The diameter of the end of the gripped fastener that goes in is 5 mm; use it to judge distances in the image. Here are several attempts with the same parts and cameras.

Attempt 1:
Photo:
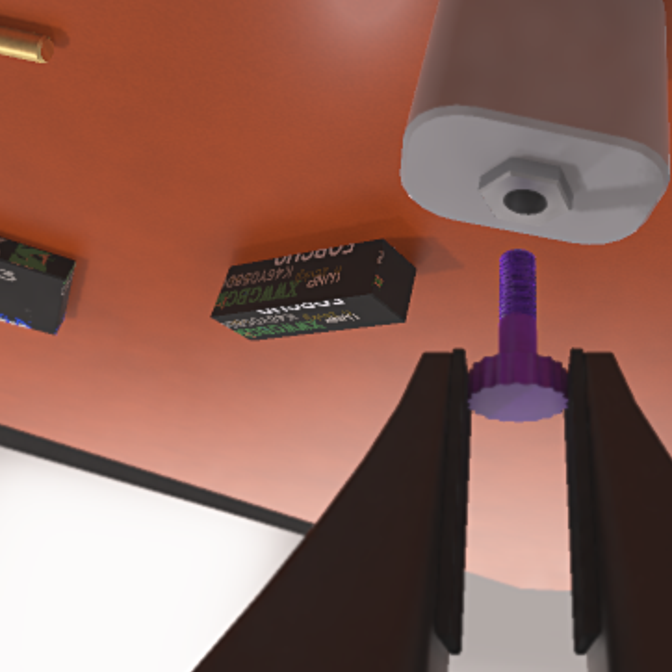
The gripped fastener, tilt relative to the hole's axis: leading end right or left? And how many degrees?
Left, 6 degrees
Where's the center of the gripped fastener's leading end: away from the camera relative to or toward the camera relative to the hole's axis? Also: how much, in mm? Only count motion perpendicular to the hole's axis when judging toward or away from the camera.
Away, 5.2 mm
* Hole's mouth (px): x=525, y=202

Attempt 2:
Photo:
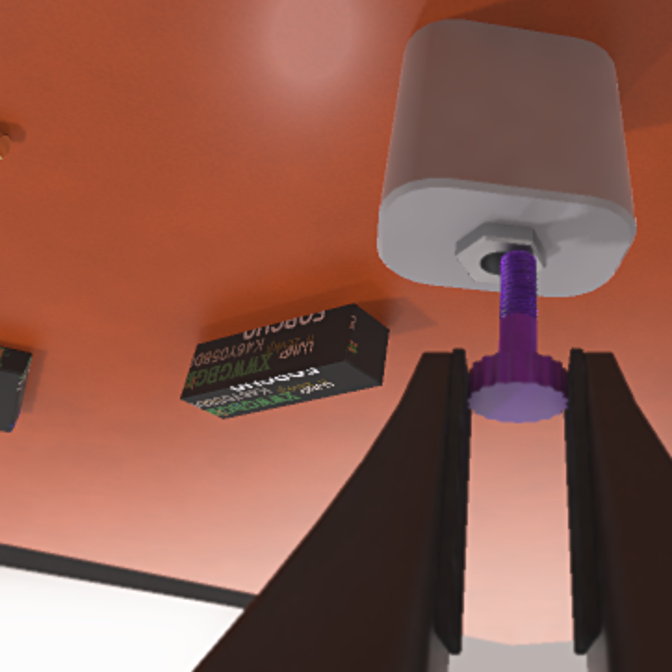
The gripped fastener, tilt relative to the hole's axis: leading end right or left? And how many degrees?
0 degrees
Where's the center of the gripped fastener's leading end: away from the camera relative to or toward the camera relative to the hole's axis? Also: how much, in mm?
Toward, 2.3 mm
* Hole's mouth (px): x=501, y=263
